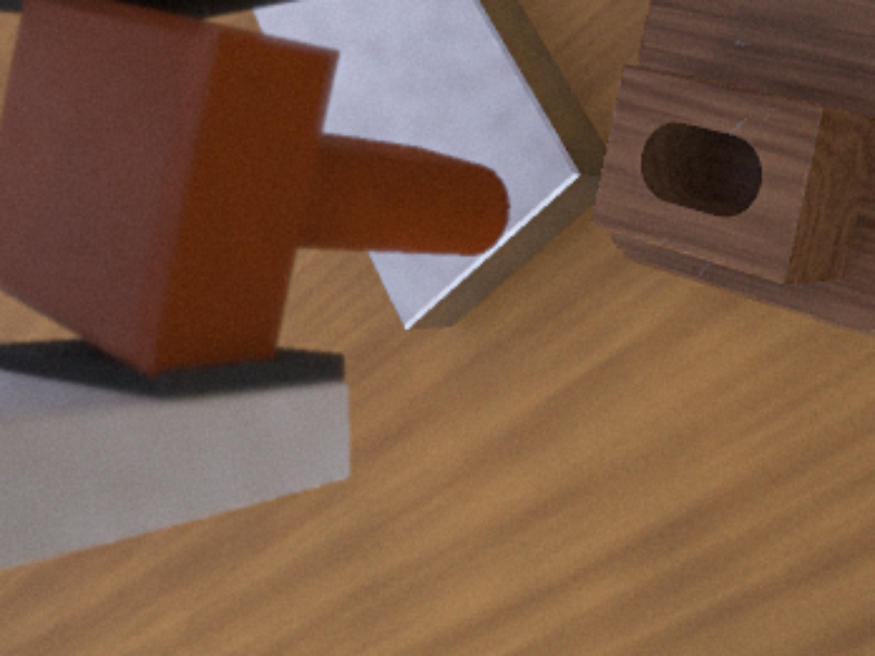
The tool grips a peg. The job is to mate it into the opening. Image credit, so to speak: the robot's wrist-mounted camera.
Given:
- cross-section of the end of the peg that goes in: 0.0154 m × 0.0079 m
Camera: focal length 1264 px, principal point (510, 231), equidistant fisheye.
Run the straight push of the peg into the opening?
No. Tilt the peg's tail end 3° toward the bottom of the picture and 4° to the far side, pivoting on its leading end. Shift the peg 5 mm toward the top of the picture and 5 mm to the far side. Then guide it straight in.

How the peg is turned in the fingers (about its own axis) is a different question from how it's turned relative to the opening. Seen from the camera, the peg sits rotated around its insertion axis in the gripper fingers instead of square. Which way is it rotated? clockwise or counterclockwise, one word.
clockwise

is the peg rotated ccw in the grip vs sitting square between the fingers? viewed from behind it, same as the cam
no

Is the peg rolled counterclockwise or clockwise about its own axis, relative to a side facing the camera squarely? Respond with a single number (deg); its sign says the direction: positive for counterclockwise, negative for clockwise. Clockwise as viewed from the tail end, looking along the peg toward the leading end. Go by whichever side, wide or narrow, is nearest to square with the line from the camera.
-9

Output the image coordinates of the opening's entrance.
(699, 169)

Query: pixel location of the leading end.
(442, 199)

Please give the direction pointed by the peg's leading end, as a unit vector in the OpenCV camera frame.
[0.58, 0.04, 0.82]

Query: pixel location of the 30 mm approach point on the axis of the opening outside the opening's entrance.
(552, 157)

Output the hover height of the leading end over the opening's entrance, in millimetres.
52 mm

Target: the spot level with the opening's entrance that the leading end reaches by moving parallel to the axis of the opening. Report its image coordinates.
(731, 208)
